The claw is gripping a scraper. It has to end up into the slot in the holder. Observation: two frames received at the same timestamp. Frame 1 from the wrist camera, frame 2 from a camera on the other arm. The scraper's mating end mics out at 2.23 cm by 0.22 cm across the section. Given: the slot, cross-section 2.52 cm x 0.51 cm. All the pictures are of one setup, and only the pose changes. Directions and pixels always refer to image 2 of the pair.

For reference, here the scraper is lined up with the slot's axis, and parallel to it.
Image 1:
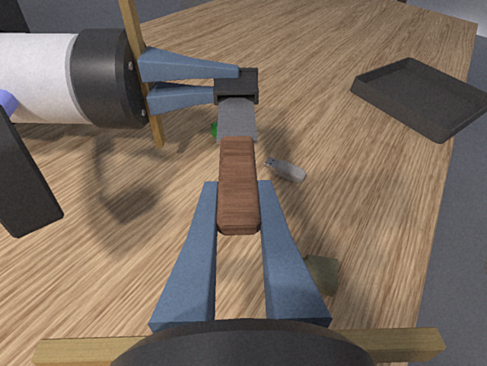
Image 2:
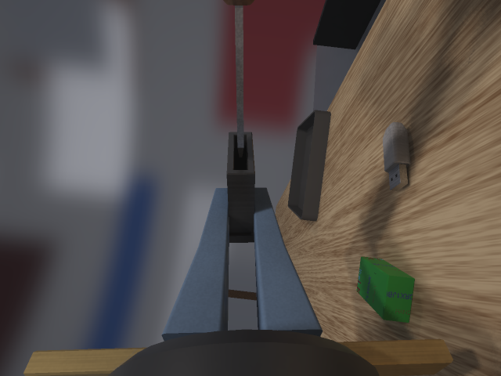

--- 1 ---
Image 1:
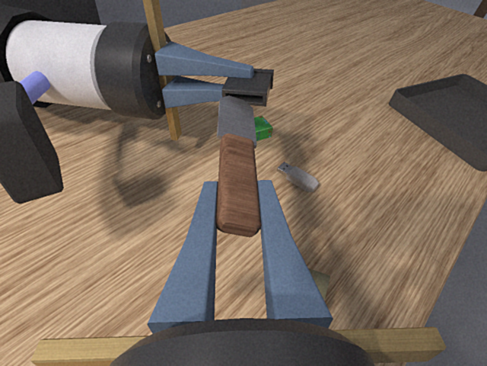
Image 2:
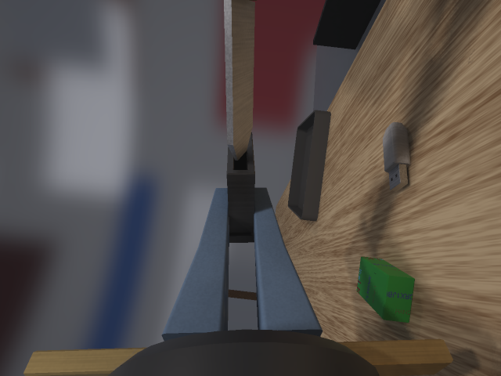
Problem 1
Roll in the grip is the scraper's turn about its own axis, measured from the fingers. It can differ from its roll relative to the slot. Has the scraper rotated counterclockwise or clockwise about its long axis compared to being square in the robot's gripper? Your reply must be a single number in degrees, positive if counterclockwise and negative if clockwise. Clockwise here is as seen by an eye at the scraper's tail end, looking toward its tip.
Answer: -19
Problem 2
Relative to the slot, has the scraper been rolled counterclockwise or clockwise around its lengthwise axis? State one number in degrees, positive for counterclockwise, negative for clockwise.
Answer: -19

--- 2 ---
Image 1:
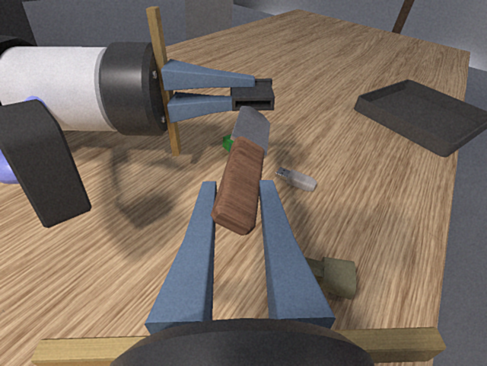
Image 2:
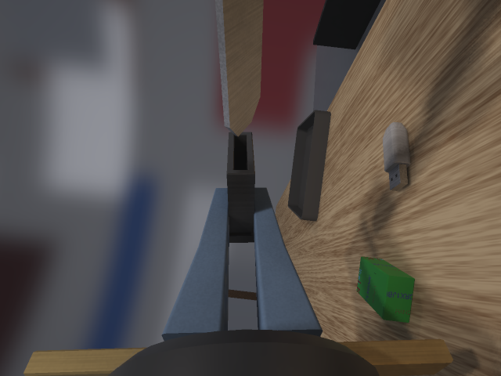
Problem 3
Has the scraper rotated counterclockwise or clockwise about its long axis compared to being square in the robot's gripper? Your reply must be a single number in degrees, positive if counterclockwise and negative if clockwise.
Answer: -30
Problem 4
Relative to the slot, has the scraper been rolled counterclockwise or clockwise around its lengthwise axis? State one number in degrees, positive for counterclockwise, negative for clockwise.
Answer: -30
